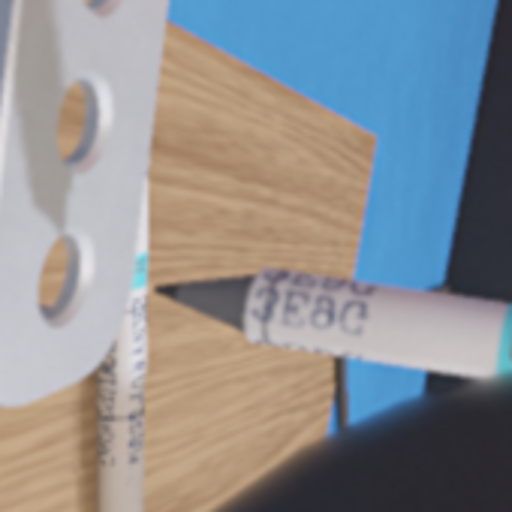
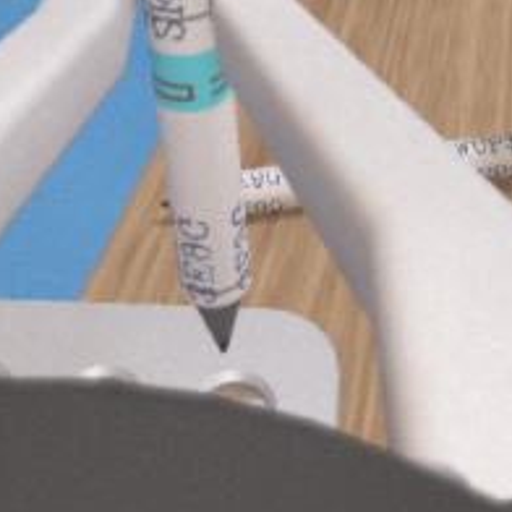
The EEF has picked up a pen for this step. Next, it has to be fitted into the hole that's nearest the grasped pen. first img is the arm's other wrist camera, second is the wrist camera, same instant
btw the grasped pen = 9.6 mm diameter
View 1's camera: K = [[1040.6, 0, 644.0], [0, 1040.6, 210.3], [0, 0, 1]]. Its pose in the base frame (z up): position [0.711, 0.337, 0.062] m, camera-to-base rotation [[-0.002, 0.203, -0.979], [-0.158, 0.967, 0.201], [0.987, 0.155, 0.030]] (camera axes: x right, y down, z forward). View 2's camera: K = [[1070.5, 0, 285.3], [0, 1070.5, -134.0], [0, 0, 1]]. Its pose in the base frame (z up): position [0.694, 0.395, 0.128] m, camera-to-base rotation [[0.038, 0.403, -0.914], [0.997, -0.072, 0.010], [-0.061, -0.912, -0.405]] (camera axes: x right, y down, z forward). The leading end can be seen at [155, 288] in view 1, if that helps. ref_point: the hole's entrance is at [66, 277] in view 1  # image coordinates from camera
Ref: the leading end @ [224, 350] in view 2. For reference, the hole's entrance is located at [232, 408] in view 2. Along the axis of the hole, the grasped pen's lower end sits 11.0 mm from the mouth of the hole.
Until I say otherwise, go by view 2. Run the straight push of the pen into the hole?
Yes. It's lined up and straight, so guide it straight in.
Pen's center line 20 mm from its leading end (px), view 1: [313, 312]
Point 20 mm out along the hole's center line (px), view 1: [225, 302]
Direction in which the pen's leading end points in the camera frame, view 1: [-0.99, -0.16, -0.03]
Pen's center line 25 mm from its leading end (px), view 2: [207, 210]
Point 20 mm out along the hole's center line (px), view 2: [220, 304]
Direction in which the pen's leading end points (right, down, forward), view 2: [0.06, 0.91, 0.40]
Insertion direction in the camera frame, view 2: [0.06, 0.91, 0.40]
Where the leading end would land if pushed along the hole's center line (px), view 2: [230, 406]
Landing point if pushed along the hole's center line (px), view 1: [68, 275]
